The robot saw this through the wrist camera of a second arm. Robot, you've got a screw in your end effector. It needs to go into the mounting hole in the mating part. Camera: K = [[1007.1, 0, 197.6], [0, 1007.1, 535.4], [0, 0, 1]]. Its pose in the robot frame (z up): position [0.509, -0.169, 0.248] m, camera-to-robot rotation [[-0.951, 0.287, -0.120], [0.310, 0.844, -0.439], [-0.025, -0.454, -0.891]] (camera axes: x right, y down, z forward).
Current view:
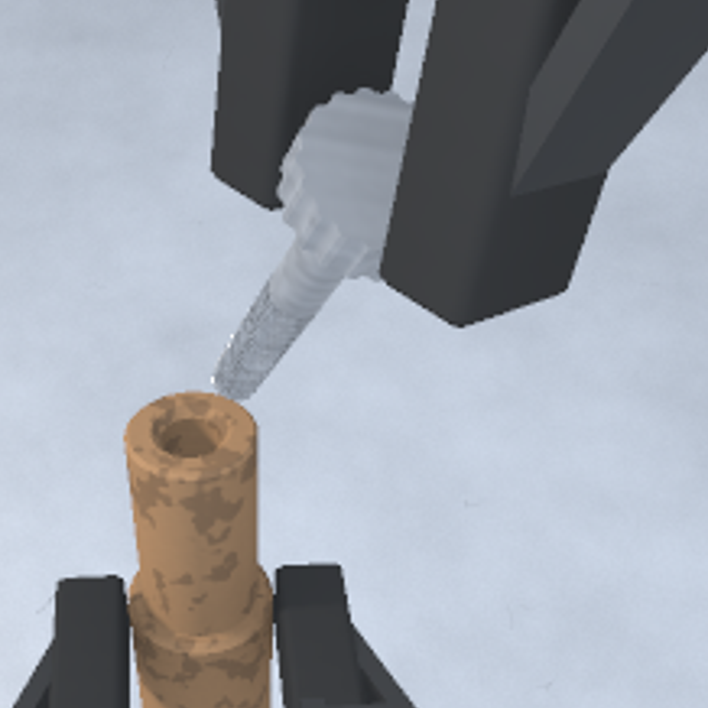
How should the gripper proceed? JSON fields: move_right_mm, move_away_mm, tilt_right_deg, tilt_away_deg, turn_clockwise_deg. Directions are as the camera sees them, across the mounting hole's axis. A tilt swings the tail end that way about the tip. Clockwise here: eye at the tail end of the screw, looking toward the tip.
{"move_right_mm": -3.7, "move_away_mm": -2.8, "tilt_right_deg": -14, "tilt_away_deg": 32, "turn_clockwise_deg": 0}
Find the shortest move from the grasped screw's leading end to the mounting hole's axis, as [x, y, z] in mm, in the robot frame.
[4.3, 1.5, 0.8]
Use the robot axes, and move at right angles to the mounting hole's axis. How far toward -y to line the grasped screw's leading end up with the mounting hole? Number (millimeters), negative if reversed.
-1.5
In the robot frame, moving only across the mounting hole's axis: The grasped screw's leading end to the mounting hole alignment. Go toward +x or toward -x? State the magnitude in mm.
4.3 mm +x
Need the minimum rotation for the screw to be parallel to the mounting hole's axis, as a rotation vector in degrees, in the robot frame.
[34, 5, 4]
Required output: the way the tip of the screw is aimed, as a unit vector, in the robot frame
[0.16, -0.30, -0.94]
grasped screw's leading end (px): (234, 378)
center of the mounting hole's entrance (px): (191, 430)
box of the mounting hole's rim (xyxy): [160, 410, 222, 451]
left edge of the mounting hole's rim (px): (160, 431)
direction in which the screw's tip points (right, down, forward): [-0.22, 0.22, 0.95]
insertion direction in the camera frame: [0.04, 0.69, 0.72]
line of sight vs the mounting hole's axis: 49.9 degrees
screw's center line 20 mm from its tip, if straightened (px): (231, 136)
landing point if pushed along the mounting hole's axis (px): (235, 407)
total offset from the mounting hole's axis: 4.6 mm
